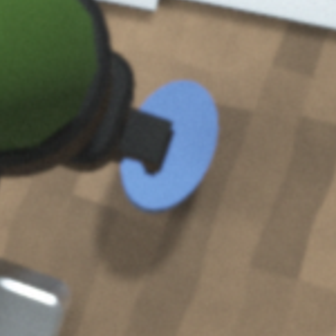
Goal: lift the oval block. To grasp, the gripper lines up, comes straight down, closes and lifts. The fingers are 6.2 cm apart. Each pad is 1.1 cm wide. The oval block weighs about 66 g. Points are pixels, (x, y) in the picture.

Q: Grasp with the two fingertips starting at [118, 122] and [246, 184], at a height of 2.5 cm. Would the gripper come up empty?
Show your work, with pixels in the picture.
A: Way in: clear.
The fingers overlap it by 1.8 cm from their tips.
Width at the pads: 3.7 cm
Once gripped, the pads press on it head-on.
Weight: about 66 g
Center of mass: [168, 148], 0.1 cm horizontally from the middle of where it's gripped
The pads can hold that.
Answer: No.
